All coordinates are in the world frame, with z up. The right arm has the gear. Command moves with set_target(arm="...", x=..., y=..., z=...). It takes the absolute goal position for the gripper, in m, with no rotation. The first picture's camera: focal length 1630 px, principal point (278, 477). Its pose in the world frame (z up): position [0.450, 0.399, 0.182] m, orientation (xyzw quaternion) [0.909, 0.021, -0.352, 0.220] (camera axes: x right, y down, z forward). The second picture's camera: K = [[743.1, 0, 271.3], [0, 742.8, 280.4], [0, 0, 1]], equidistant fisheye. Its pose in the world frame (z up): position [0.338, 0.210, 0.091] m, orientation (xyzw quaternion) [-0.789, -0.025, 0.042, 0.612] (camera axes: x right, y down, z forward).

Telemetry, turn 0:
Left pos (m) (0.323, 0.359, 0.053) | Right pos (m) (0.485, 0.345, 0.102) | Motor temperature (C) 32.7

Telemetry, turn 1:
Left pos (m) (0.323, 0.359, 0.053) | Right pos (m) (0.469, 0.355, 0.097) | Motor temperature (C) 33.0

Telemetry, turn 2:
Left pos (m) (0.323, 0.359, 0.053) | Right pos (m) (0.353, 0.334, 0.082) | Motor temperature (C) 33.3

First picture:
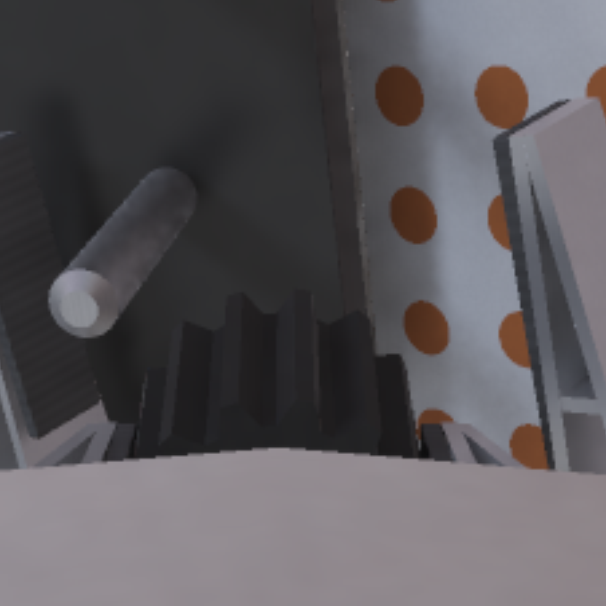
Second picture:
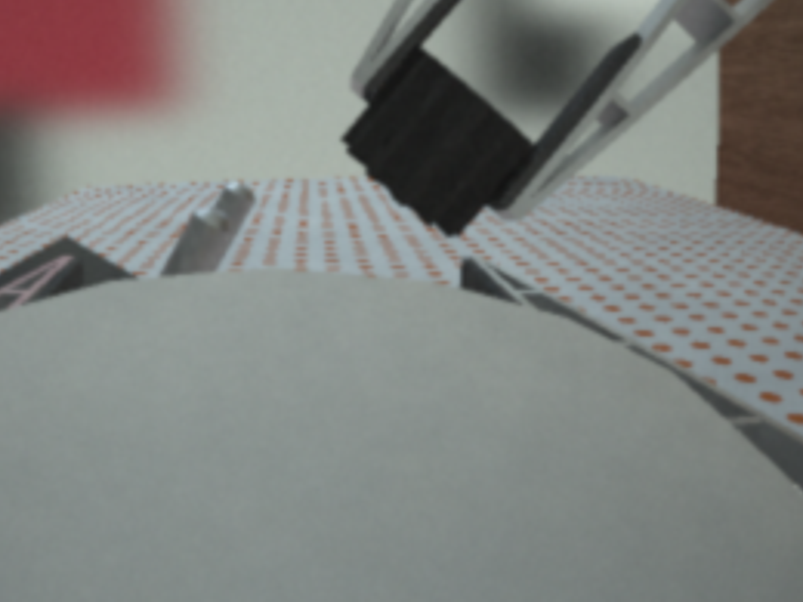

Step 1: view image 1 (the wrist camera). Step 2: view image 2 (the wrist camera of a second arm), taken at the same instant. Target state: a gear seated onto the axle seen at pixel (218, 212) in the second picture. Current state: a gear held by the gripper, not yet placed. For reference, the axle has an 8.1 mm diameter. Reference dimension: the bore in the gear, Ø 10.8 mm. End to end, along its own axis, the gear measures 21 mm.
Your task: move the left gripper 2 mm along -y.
set_target(arm="left", x=0.323, y=0.357, z=0.053)
